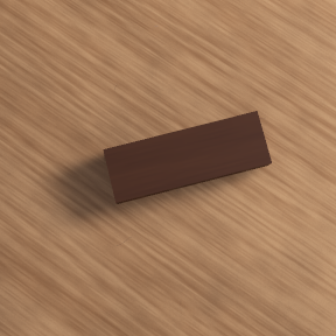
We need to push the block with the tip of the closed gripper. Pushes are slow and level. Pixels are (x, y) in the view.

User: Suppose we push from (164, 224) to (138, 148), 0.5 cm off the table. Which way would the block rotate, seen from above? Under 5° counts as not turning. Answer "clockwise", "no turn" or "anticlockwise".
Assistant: clockwise
